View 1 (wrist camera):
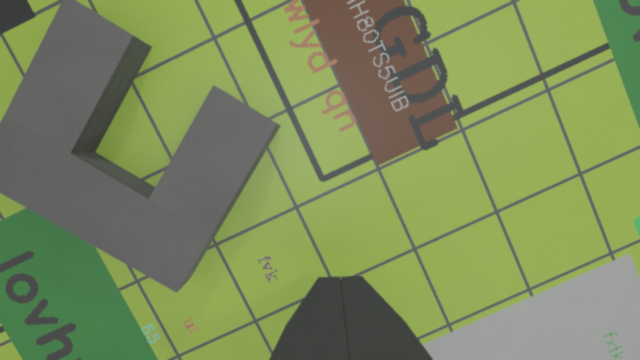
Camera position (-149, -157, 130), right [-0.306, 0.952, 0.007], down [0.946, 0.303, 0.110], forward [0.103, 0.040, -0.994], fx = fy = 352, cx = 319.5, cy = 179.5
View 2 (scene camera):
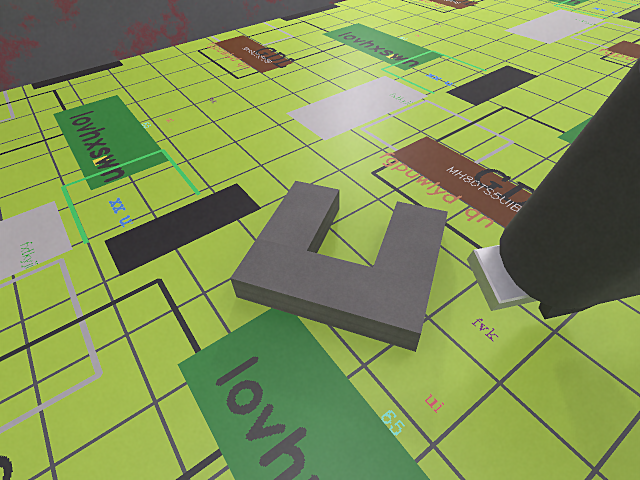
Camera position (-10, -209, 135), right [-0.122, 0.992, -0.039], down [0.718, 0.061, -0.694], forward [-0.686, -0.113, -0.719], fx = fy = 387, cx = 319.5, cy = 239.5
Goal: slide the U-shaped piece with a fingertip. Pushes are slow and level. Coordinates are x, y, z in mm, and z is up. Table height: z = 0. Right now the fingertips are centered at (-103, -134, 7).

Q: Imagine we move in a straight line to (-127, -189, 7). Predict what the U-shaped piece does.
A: It slides, and turns counterclockwise by about 5° (seen from above).
